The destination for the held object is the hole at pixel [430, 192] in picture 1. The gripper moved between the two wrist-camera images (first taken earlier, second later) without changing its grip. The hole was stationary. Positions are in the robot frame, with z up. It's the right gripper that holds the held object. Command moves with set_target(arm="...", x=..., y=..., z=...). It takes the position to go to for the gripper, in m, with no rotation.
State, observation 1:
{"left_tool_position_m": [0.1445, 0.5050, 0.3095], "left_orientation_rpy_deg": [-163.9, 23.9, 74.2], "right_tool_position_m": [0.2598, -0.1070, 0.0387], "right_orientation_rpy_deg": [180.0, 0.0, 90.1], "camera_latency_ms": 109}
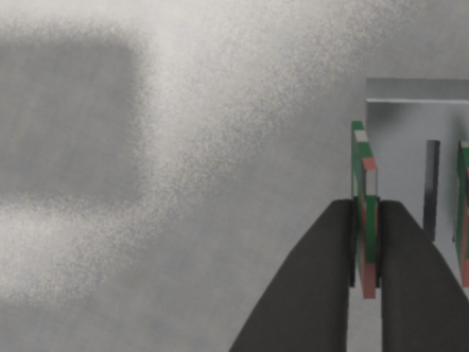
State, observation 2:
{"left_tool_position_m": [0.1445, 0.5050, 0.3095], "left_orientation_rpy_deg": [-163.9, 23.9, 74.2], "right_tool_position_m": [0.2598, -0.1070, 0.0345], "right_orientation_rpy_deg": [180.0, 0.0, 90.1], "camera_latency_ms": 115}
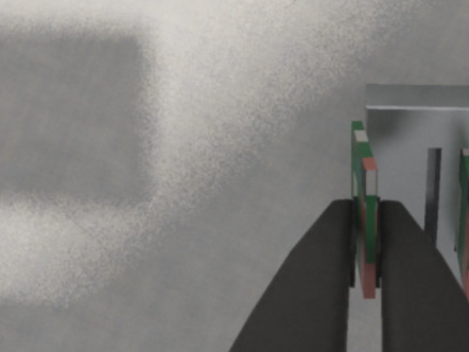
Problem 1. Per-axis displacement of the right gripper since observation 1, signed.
[0.0000, 0.0000, -0.0042]
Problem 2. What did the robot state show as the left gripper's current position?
[0.1445, 0.5050, 0.3095]
